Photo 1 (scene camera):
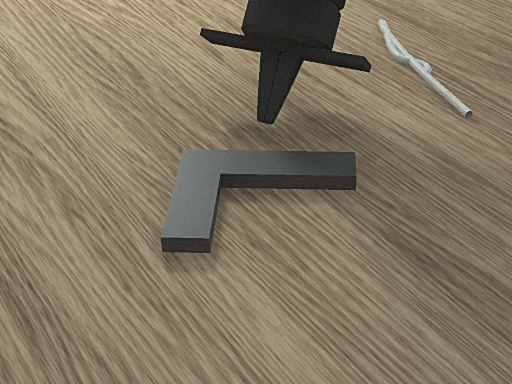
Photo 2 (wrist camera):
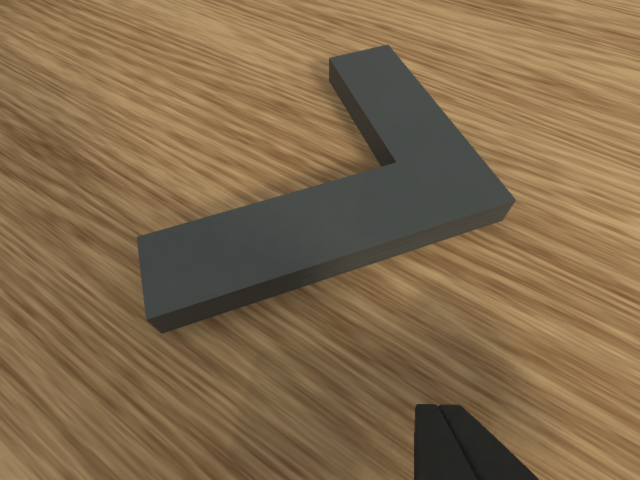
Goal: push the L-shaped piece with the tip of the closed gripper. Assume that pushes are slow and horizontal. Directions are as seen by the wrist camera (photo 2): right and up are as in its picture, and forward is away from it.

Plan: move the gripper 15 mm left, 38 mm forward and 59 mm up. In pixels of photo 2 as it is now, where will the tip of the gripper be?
(362, 198)

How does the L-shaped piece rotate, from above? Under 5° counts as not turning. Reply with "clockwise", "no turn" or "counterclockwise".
no turn

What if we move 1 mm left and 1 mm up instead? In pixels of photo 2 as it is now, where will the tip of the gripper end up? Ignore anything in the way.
(433, 410)

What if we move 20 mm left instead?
(359, 414)
